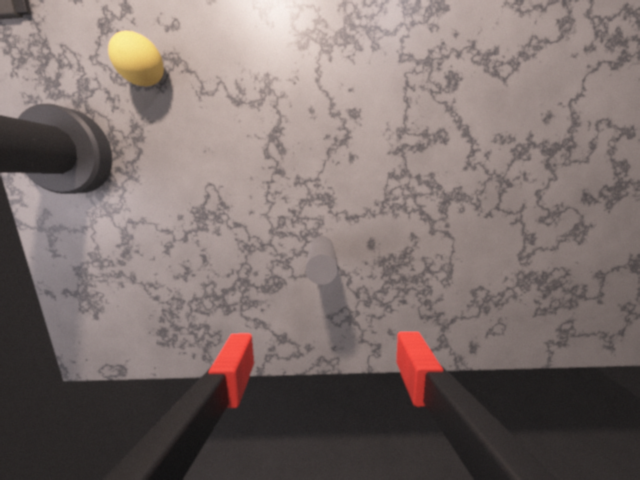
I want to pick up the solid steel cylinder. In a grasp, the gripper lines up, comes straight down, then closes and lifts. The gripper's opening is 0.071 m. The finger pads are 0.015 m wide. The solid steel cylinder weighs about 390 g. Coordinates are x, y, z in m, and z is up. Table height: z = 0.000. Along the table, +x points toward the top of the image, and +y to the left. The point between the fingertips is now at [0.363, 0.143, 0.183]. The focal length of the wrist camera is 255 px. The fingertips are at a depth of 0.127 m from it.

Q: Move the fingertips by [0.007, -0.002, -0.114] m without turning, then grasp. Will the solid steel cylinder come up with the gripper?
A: Yes.
